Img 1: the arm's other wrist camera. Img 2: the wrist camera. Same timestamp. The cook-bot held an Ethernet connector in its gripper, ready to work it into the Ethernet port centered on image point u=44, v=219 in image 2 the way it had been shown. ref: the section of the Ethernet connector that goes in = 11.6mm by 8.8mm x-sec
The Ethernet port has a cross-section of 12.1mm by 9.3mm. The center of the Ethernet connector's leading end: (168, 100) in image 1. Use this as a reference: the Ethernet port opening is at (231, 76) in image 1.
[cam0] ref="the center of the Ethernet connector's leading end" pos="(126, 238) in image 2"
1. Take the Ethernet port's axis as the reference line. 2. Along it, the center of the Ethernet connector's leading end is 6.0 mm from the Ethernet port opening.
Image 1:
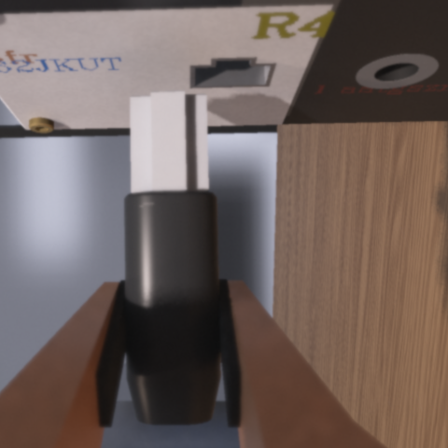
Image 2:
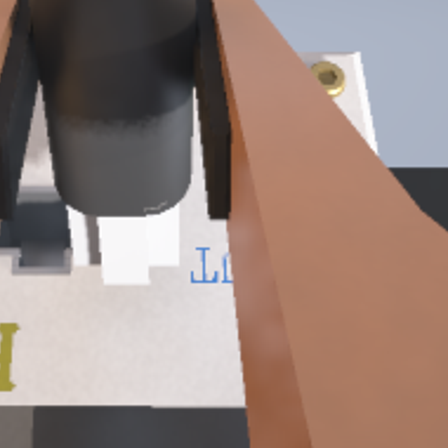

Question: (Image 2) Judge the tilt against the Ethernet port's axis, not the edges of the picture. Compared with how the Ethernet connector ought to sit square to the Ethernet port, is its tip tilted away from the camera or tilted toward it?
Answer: Toward it
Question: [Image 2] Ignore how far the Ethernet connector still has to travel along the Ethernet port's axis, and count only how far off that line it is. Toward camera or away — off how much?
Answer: 6.3 mm toward the camera.
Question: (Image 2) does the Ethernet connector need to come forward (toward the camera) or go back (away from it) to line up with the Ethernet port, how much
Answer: back, 6.3 mm
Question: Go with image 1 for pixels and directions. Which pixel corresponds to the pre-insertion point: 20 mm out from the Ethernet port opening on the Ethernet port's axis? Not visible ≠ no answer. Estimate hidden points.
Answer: (234, 193)
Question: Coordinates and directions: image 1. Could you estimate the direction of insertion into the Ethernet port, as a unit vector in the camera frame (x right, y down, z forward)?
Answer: [-0.01, -0.98, 0.19]
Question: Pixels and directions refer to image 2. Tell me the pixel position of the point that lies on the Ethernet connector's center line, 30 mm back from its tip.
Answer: (117, 71)
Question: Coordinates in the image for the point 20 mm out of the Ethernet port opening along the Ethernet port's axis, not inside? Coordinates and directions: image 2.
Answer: (28, 143)
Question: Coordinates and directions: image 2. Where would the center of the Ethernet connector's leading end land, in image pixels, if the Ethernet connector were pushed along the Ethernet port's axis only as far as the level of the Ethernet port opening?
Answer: (127, 258)
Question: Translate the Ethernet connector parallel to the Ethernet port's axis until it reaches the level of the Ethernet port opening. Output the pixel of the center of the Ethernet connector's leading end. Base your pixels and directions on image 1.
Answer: (168, 64)
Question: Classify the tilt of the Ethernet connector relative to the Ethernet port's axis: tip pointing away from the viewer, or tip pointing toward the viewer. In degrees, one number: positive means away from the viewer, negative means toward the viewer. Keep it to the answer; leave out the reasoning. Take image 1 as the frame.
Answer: -8
